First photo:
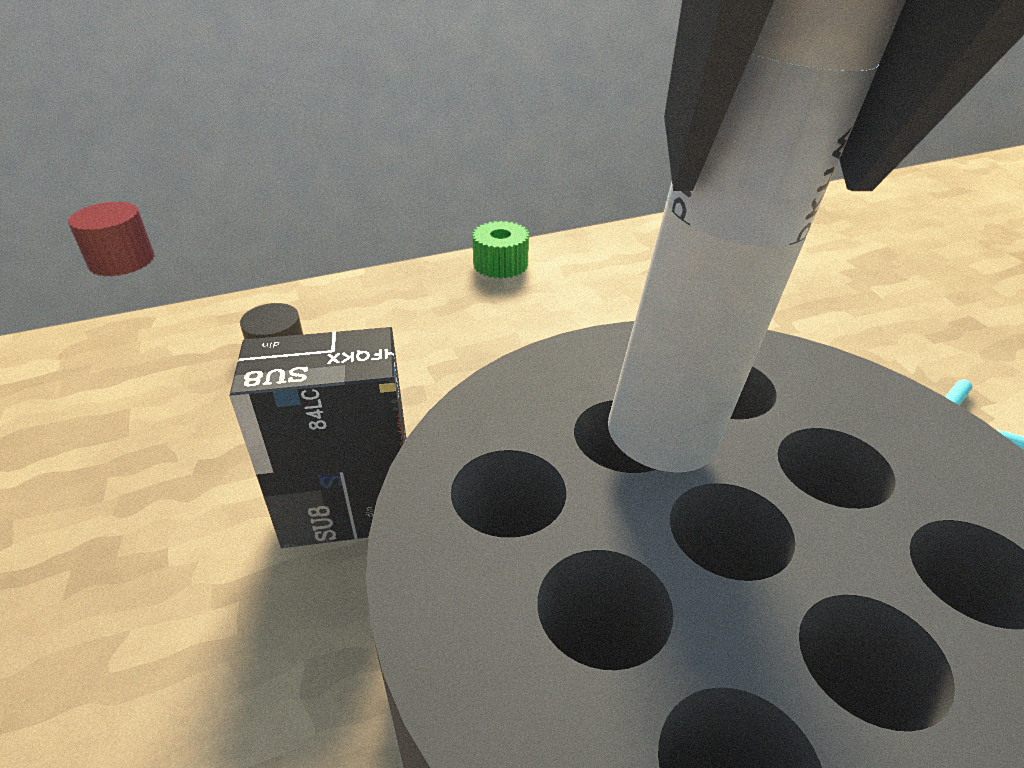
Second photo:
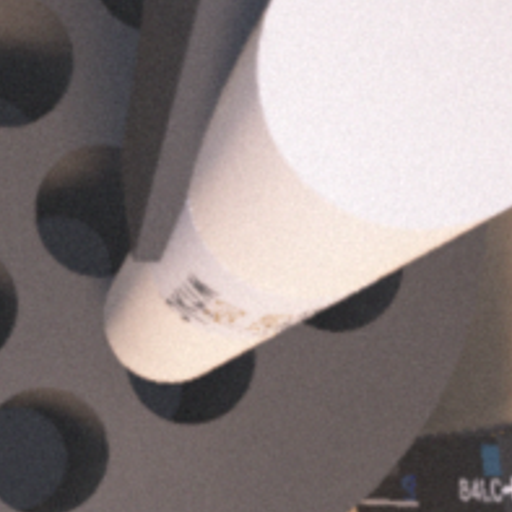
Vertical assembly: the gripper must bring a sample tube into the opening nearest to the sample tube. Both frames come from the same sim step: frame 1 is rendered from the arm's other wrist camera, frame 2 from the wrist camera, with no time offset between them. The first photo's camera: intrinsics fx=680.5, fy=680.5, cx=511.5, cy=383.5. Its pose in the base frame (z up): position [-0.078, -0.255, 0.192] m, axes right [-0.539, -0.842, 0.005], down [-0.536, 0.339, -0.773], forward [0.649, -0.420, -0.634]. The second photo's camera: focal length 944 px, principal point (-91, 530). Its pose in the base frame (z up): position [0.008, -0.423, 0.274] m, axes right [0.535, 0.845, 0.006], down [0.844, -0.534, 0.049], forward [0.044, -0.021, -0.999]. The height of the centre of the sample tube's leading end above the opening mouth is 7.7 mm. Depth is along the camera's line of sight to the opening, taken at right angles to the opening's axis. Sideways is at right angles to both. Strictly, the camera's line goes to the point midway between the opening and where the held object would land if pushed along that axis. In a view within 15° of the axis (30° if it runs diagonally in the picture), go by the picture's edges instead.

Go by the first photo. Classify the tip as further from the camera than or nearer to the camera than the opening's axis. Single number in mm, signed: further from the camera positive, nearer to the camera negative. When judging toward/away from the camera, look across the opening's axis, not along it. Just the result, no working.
-6.2
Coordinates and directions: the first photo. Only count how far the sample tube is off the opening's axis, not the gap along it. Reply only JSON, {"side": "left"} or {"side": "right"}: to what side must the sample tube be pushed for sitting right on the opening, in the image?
{"side": "left"}
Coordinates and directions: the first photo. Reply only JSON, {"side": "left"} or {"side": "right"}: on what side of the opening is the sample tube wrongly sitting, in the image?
{"side": "right"}
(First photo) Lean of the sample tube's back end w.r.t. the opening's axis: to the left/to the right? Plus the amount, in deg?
right, 6°
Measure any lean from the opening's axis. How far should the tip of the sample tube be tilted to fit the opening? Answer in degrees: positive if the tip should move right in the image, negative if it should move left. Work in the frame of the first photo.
+6°
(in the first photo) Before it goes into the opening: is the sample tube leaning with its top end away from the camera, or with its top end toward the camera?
away
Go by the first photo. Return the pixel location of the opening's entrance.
(626, 434)
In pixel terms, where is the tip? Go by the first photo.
(661, 434)
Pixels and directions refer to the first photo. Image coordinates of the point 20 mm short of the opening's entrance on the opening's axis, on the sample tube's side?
(635, 377)
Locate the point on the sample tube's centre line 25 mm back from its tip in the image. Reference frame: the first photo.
(687, 357)
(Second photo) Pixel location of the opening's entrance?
(190, 359)
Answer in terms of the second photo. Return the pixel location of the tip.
(170, 315)
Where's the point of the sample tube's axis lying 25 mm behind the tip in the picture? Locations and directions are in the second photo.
(194, 292)
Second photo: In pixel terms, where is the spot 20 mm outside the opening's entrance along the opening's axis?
(221, 346)
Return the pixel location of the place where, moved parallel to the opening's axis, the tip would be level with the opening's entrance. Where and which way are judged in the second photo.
(160, 321)
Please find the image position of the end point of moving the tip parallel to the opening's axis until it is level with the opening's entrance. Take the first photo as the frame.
(657, 456)
